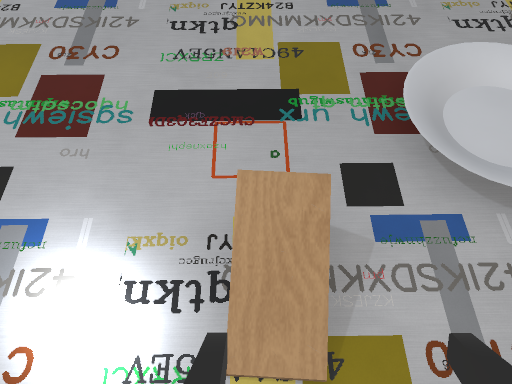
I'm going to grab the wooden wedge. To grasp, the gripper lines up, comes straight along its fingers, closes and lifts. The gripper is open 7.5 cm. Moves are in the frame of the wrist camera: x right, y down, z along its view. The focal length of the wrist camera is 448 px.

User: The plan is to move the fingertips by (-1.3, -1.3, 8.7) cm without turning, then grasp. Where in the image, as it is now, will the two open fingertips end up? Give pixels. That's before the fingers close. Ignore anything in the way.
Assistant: (214, 264) and (354, 264)

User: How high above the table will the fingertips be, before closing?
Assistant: 1.0 cm

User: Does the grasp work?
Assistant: Yes.
